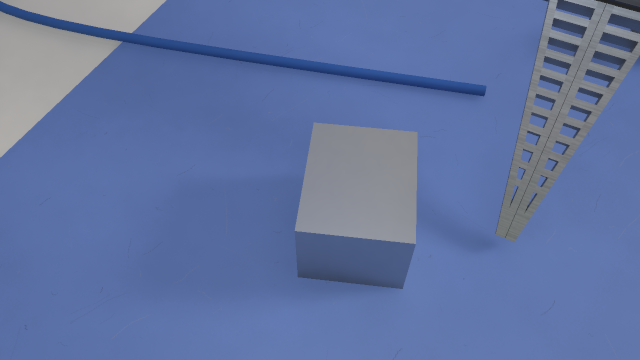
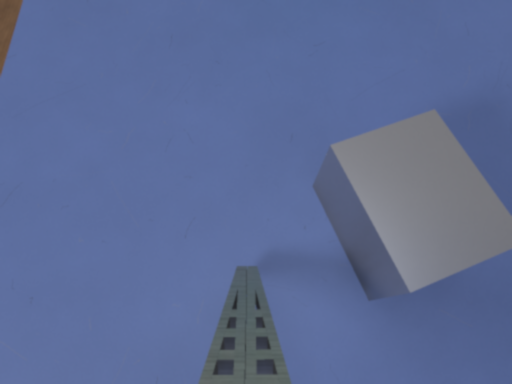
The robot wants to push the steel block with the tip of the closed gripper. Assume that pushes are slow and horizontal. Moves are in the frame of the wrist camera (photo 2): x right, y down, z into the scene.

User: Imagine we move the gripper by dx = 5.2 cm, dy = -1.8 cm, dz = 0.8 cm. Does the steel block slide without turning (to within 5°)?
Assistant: Yes.
